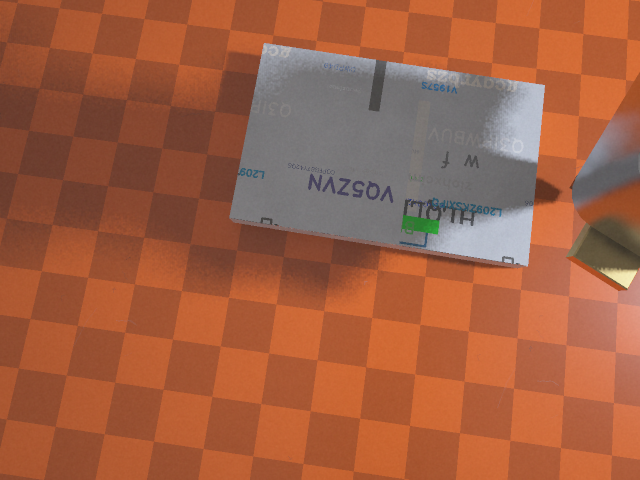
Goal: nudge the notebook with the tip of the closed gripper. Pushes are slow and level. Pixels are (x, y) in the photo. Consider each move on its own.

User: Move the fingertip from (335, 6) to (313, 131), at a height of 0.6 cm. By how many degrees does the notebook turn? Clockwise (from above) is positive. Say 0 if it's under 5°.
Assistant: -23

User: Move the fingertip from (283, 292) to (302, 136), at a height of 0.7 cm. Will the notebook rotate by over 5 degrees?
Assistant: Yes

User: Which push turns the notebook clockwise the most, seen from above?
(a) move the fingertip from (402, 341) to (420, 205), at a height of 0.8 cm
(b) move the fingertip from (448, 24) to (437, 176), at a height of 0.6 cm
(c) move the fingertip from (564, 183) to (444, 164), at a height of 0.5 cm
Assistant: (b)

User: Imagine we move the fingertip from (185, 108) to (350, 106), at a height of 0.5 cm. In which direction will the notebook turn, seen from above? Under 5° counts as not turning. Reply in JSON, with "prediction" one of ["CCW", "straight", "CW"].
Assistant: {"prediction": "CW"}

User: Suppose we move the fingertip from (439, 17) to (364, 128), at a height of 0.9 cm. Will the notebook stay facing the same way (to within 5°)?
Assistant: No

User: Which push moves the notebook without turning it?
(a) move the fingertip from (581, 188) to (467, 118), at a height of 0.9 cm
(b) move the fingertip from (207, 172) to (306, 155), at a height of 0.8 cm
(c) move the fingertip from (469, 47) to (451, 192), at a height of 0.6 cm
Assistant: (b)
